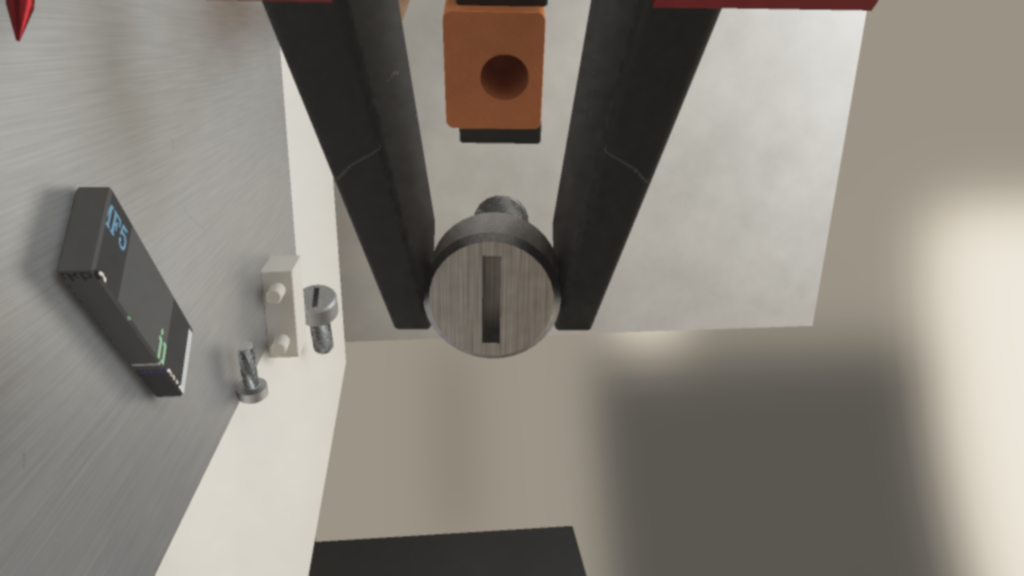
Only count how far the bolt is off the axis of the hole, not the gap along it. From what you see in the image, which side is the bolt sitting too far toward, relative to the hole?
The left

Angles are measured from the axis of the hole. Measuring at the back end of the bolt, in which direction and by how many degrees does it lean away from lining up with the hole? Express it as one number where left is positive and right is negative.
+2°

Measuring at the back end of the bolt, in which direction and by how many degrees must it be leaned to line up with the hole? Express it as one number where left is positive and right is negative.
-2°

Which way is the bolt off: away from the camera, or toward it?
away

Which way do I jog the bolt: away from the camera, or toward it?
toward

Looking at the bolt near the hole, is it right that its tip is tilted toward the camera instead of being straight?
No

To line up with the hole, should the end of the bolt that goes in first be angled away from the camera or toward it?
toward

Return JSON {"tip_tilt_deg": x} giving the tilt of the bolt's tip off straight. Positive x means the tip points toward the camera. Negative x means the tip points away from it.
{"tip_tilt_deg": -15}
